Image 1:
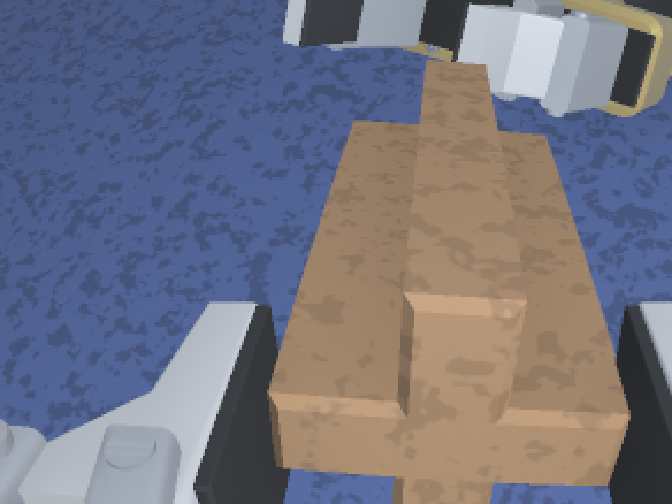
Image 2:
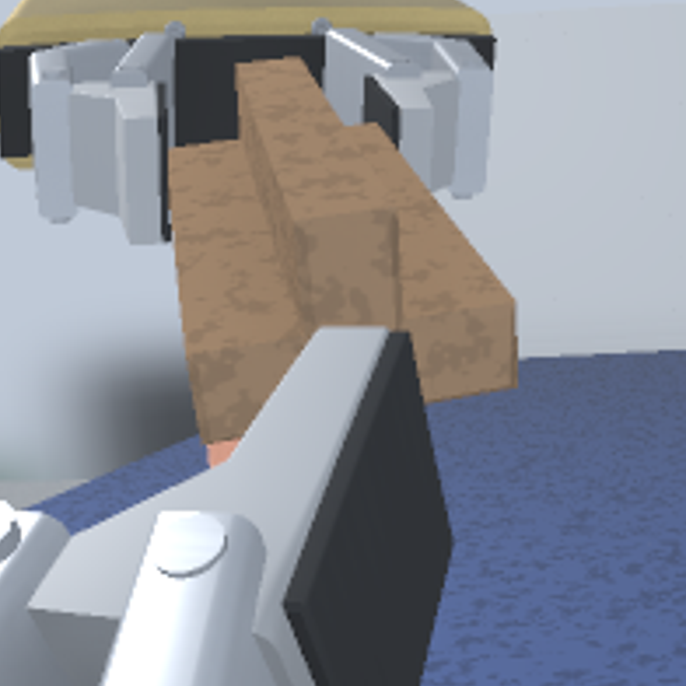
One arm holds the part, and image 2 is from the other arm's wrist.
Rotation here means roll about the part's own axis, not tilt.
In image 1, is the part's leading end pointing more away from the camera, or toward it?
away

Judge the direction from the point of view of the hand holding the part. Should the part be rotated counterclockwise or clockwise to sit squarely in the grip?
counterclockwise

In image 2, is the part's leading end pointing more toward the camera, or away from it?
toward
